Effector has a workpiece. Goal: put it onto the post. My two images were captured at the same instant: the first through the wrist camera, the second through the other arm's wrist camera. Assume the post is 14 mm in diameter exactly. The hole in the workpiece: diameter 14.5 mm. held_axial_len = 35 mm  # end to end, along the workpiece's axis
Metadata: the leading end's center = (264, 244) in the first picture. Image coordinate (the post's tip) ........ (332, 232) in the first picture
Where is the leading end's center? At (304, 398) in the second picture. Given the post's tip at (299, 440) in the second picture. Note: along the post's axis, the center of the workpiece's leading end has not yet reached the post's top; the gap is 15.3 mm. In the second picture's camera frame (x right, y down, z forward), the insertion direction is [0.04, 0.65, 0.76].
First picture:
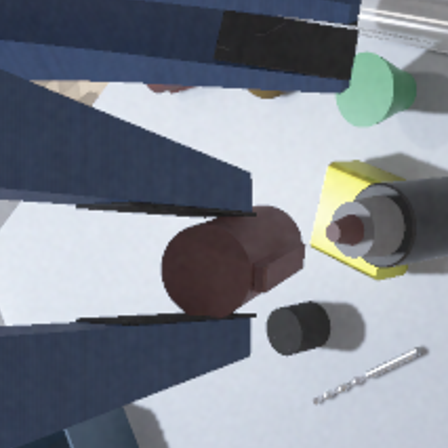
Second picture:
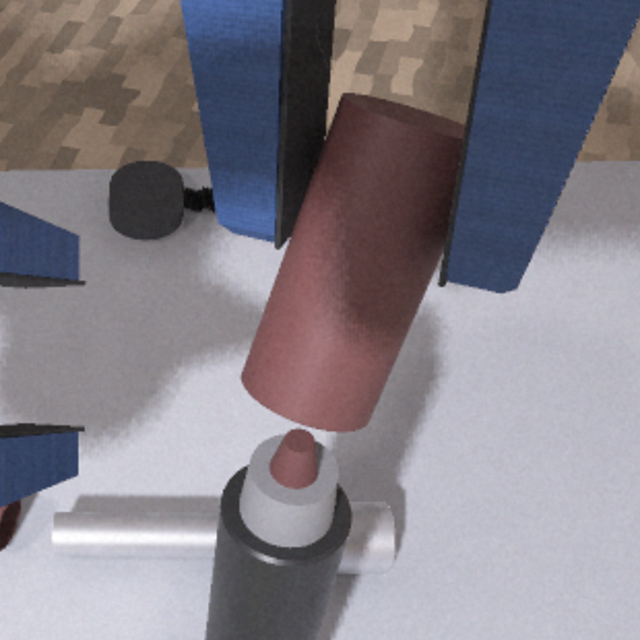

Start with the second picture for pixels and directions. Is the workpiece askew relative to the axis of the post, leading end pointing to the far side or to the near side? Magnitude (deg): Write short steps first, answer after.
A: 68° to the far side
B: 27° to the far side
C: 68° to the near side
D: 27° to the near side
If it were straight, the workpiece would be seen about 41° from end-on
It's seen about 68° from end-on
Its tail end leans 68 - 41 = 27° to the far side, so its leading end points to the near side
So: D
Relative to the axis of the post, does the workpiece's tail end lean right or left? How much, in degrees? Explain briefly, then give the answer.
Leading end at (304, 398)
30 mm back along its center line: (397, 161)
If it were straight, that would be at (342, 204)
The difference has a component of 47.7 px right
At about 9.88 px/mm, that's 47.7 / 9.88 = 4.8 mm
Its tail end leans asin(4.8 / 30) = 9° that way, so its leading end points left
So: right, 9°
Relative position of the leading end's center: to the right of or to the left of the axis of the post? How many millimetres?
left, 0.5 mm
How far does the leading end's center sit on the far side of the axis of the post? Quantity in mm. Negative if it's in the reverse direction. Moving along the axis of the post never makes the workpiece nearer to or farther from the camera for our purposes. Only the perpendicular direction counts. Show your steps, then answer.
The second picture: leading end at (304, 398), post at (299, 440)
The first picture: leading end at (264, 244), post at (332, 232)
Let g be the gap along the axis, d the offset away from the second picture's camera, and s the offset to the right in the second picture
s ≈ -0.5 mm
In the second picture it looks 5.2 mm out along the axis: 0.62 g + 0.78 d = 5.2
In the first picture it looks 14.1 mm out along the axis: 0.65 g - 0.75 d - 0.12 s = 14.1
Solving: g = 15.3 mm, d = -5.5 mm
So: -5.5
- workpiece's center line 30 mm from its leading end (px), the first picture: (215, 267)
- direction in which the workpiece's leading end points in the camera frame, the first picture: [0.30, -0.19, 0.93]
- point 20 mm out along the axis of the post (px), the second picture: (320, 340)
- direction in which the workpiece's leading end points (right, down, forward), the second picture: [-0.24, 0.86, 0.44]
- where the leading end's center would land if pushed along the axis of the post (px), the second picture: (289, 471)
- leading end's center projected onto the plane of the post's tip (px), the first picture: (313, 237)
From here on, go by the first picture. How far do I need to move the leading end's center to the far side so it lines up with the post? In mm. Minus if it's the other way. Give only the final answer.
-5.5
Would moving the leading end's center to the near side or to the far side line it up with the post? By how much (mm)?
near side, 5.5 mm
